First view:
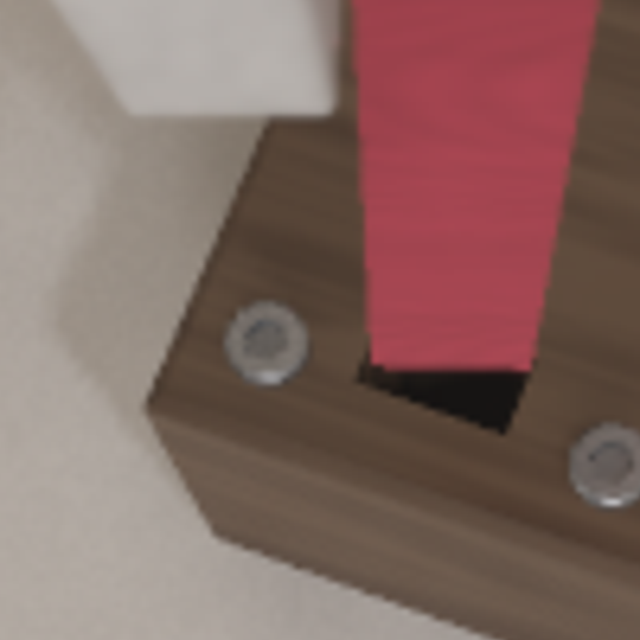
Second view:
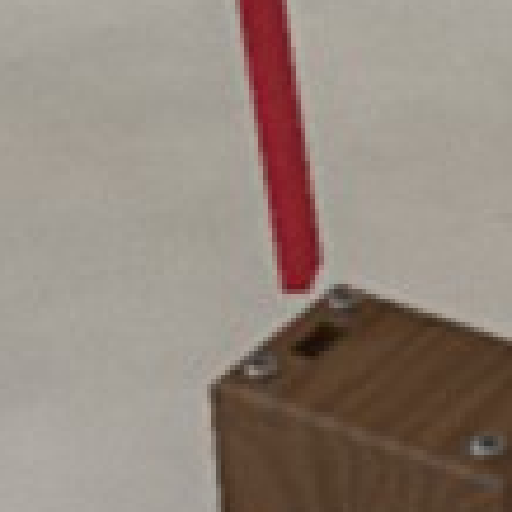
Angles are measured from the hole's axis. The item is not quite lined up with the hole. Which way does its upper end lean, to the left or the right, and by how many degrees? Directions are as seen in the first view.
To the right, 3°
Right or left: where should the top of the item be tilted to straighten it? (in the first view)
left
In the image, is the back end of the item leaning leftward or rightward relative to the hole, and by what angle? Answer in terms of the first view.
Rightward, 3°
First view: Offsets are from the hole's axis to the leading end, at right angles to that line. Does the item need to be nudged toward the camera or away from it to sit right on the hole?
Away from it
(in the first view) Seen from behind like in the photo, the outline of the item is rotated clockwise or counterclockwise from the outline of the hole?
counterclockwise
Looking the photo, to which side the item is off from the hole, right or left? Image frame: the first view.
Right
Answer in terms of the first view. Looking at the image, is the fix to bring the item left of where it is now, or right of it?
The fix is to bring it left.
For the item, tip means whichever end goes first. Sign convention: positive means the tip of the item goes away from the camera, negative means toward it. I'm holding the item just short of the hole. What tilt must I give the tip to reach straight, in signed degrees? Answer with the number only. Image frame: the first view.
-3
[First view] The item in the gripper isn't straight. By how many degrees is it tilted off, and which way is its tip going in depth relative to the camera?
3°, tip away from the camera
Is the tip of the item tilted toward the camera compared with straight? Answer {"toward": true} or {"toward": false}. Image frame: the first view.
{"toward": false}
